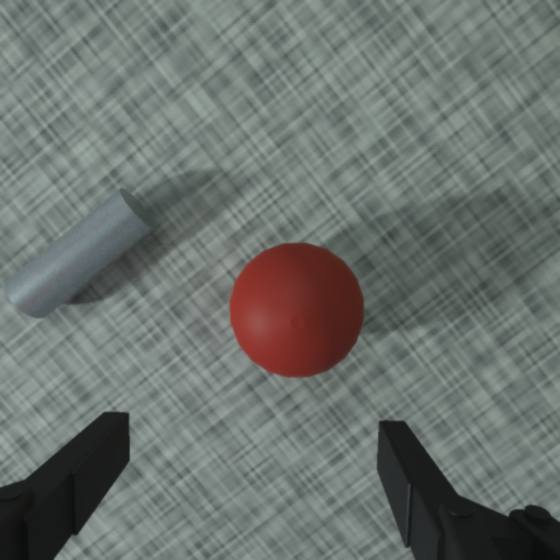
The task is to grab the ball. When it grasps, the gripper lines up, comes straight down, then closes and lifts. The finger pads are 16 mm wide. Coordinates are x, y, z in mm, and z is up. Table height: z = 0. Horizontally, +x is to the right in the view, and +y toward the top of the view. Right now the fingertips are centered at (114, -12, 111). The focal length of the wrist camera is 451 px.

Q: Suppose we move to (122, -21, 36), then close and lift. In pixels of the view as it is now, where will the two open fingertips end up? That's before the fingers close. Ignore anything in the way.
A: (201, 385) and (362, 389)

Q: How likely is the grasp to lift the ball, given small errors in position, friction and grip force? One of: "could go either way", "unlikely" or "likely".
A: unlikely
